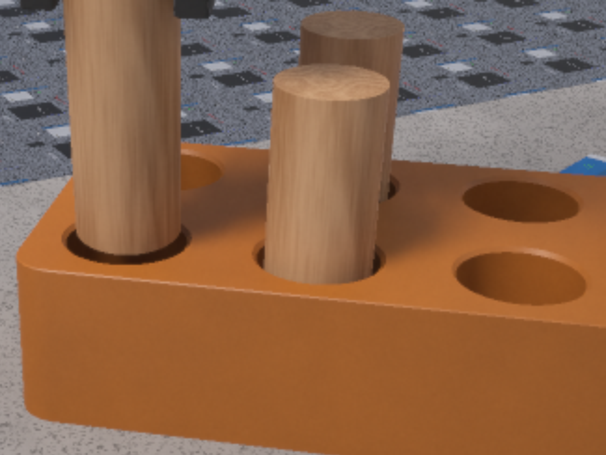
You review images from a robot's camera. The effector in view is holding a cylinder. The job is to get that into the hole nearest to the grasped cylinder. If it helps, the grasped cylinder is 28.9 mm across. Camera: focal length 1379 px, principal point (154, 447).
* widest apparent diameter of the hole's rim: 121 px
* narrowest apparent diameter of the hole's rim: 49 px
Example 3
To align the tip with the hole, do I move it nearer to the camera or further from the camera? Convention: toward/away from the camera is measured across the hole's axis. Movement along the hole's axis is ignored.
nearer
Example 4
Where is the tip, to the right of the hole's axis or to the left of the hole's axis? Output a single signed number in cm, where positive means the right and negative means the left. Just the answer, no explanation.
0.06
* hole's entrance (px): (126, 237)
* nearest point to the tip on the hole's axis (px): (126, 230)
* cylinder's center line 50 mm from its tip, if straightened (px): (127, 44)
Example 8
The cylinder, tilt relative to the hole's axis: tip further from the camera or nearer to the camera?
further
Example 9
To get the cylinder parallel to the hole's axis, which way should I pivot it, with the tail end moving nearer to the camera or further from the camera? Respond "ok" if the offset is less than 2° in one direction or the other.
further
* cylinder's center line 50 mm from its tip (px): (123, 54)
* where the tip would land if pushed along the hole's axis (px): (128, 233)
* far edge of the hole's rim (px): (126, 213)
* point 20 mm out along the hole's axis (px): (126, 167)
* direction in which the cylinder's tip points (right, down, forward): [0.01, 0.77, 0.64]
